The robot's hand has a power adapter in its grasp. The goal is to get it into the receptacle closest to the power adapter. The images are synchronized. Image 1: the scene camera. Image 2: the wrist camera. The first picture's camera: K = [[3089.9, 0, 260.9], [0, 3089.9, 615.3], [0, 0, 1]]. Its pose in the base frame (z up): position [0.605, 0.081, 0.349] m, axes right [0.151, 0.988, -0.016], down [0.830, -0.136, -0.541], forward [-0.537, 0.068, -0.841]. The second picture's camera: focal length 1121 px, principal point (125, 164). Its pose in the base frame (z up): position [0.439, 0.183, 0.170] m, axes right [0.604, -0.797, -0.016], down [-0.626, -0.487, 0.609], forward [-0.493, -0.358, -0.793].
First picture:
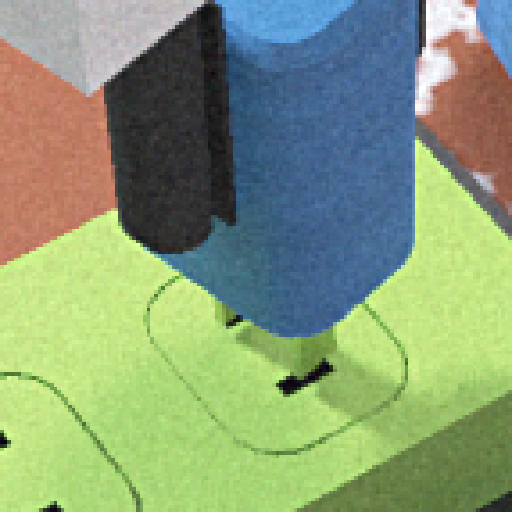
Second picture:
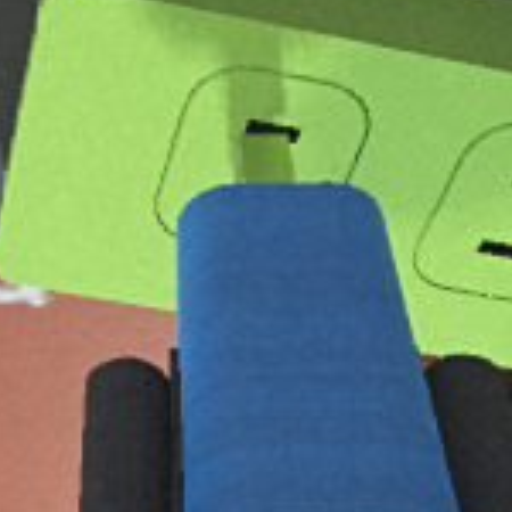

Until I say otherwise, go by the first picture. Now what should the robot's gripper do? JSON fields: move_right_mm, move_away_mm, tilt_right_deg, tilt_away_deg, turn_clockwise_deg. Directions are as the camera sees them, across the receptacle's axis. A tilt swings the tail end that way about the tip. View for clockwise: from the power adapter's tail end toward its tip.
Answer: {"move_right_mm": 0.1, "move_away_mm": 0.1, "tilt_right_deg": 1, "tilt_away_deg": -1, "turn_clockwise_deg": 14}
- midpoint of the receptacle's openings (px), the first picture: (276, 342)
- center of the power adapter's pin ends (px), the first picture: (275, 336)
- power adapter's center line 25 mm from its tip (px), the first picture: (268, 200)
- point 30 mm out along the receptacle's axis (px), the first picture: (273, 181)
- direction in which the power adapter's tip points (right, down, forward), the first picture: [0.04, 0.55, 0.83]
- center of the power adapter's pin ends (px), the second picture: (261, 174)
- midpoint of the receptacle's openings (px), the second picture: (259, 168)
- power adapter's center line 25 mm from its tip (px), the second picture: (278, 309)
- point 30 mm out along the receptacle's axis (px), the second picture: (279, 327)
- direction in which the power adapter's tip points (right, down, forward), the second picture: [0.01, -0.63, 0.78]
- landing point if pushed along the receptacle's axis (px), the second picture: (260, 168)
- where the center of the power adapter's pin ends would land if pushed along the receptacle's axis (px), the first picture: (275, 343)
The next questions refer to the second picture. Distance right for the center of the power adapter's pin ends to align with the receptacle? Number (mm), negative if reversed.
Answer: -0.2
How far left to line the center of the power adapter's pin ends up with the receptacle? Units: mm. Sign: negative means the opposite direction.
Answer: 0.2
